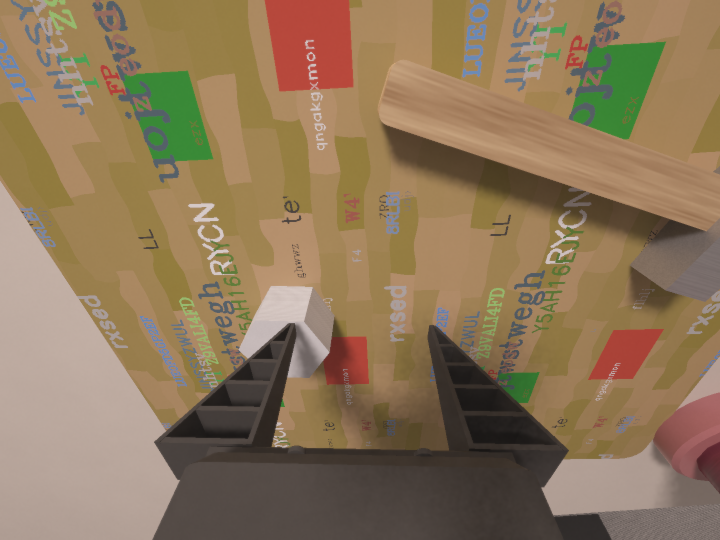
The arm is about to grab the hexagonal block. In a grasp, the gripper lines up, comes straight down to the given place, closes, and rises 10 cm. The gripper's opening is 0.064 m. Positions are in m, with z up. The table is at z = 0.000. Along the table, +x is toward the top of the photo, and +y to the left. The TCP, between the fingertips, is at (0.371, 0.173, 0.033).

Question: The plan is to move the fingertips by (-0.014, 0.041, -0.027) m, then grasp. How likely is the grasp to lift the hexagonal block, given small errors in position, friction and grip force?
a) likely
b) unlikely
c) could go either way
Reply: a

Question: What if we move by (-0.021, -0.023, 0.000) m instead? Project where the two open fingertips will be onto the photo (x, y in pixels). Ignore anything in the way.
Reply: (344, 360) and (468, 362)

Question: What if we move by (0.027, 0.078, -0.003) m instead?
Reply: (118, 276) and (260, 279)
